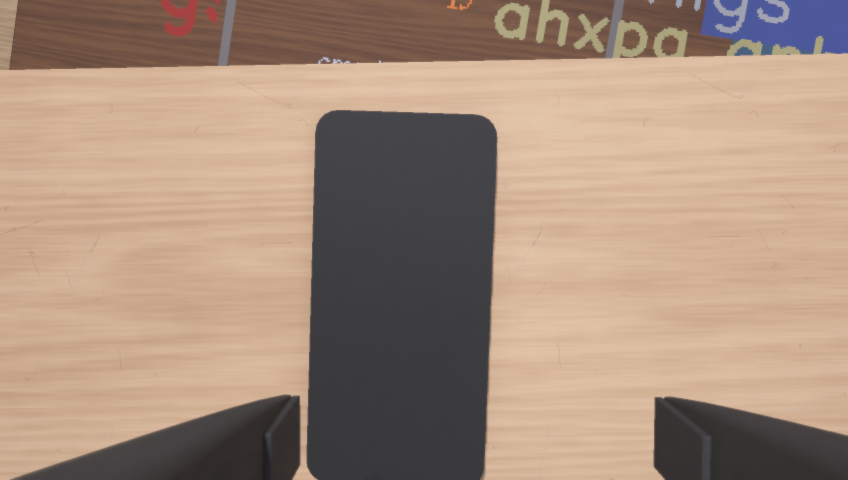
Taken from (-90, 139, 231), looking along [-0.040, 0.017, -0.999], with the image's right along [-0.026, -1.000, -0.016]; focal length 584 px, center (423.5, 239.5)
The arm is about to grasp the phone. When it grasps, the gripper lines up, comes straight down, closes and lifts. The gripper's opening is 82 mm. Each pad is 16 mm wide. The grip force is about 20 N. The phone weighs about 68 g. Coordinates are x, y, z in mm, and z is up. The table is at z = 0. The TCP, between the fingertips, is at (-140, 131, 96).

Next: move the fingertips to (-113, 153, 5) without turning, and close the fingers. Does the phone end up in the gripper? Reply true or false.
true

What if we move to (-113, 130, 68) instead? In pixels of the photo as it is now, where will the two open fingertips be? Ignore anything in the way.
(323, 295) and (616, 296)

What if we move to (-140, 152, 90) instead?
(220, 422) and (556, 424)

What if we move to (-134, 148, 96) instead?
(225, 402) and (577, 404)
